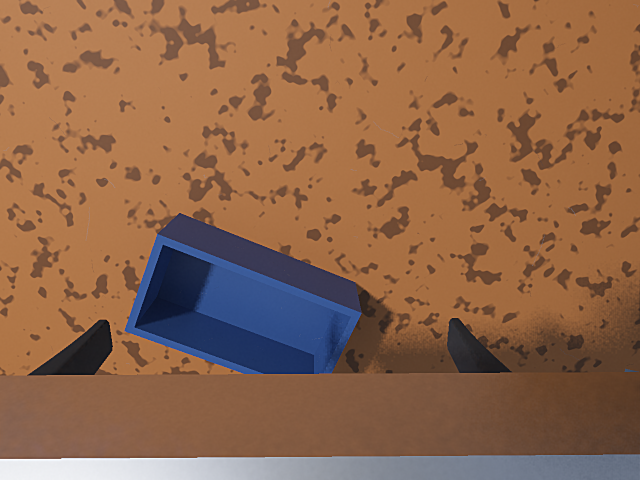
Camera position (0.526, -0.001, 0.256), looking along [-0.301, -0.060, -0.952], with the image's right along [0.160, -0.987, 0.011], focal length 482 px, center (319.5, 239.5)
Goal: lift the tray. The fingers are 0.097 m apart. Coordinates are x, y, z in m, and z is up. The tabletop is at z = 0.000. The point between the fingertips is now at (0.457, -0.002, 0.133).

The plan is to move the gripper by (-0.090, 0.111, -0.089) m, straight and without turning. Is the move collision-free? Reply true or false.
true
